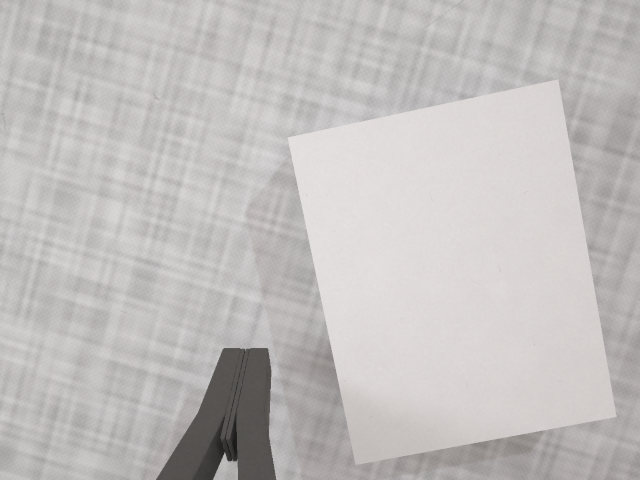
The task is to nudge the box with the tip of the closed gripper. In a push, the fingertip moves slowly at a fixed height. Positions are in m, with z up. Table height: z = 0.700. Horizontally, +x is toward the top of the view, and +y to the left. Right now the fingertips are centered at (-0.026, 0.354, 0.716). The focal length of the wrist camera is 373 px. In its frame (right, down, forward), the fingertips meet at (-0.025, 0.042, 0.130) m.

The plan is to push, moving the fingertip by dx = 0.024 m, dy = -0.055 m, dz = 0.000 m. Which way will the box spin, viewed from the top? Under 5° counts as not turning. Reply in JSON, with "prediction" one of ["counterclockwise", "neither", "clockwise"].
{"prediction": "neither"}

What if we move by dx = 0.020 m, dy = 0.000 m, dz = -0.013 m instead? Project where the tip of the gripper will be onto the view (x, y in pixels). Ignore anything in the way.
(254, 296)

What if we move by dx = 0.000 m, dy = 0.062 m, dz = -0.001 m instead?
(73, 358)

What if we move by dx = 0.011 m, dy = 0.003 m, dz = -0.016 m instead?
(248, 318)
